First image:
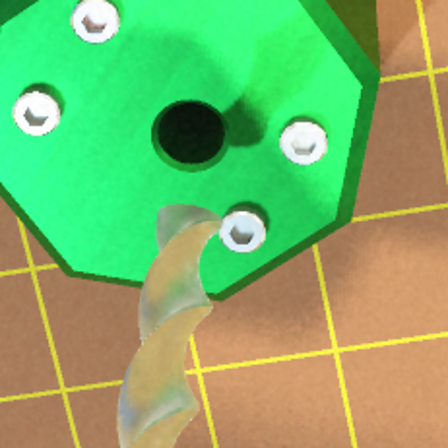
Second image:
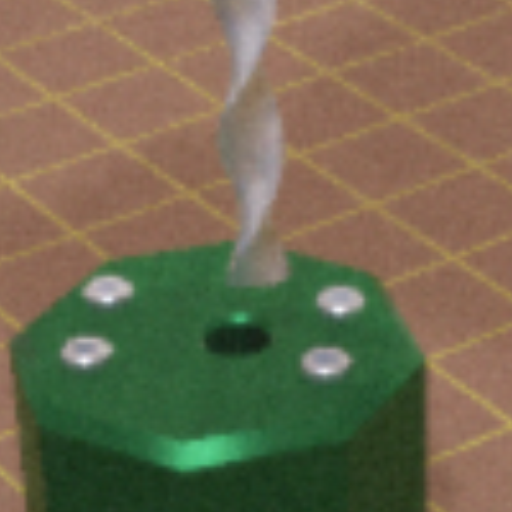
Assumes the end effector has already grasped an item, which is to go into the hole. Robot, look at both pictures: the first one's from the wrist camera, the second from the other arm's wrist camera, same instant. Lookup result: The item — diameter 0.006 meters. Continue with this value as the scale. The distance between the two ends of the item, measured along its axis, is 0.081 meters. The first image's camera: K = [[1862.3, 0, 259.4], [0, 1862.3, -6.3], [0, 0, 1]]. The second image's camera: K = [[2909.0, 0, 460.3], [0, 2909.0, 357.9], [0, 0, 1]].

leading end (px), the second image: (257, 278)
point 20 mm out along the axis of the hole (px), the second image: (227, 146)
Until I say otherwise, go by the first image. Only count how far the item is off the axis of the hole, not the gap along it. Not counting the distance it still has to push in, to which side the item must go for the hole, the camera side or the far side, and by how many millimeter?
To the camera side, 4 mm.
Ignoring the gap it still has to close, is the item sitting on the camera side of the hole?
No
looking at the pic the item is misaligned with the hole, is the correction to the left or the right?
to the left
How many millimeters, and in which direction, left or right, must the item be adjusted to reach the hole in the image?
1 mm, left
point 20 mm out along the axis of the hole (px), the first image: (173, 235)
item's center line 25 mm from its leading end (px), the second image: (243, 29)
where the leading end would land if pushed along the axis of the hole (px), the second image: (261, 356)
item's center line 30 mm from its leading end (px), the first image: (159, 401)
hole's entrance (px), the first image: (190, 136)
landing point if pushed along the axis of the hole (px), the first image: (197, 178)
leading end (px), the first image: (190, 218)
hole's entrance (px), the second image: (237, 335)
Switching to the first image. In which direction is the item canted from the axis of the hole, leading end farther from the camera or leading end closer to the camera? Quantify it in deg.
0°
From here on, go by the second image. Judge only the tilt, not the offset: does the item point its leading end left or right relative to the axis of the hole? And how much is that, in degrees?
0°
